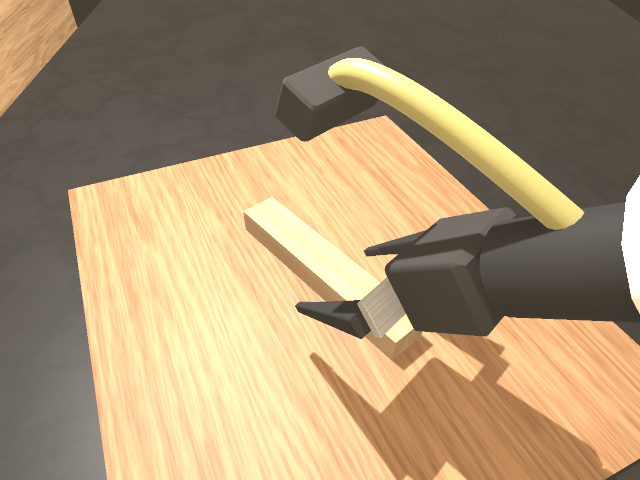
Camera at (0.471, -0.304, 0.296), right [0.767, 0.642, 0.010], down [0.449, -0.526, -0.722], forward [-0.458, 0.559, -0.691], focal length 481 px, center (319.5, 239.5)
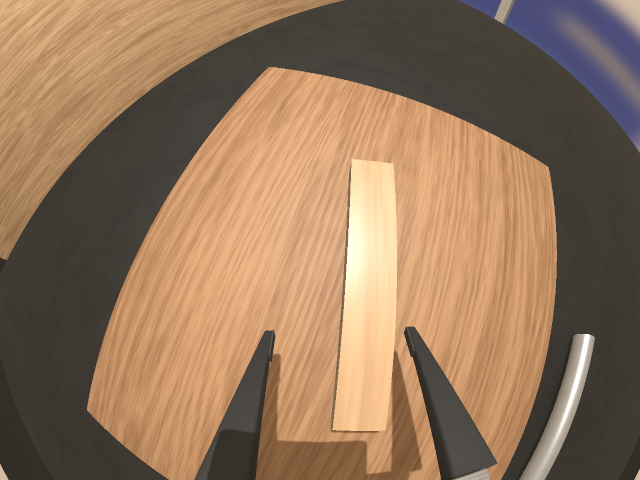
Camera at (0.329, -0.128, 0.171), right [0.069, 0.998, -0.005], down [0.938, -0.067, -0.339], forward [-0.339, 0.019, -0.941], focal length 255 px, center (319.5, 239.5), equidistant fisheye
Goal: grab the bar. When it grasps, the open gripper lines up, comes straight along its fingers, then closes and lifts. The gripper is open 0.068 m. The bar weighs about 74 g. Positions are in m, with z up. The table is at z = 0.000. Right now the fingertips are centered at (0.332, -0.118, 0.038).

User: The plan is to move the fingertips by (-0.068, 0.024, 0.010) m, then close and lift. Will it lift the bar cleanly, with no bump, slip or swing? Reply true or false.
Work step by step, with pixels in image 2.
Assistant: Open fingertips: (312, 200) and (429, 202)
Their height above the table: 0.048 m
Way in: clear.
Between the pads: nothing. They close 0.032 m to the side of it.
Answer: false

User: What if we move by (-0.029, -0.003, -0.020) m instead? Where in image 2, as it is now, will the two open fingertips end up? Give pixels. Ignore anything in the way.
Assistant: (274, 285) and (385, 284)

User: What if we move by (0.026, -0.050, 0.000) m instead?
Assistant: (190, 377) and (313, 388)

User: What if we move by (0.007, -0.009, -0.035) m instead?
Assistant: (271, 343) and (375, 342)

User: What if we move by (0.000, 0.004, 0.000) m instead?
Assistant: (282, 332) and (411, 328)

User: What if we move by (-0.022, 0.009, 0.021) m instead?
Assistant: (284, 283) and (430, 279)

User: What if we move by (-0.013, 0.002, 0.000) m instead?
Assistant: (278, 308) and (406, 305)

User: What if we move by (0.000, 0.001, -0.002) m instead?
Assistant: (277, 333) and (405, 329)
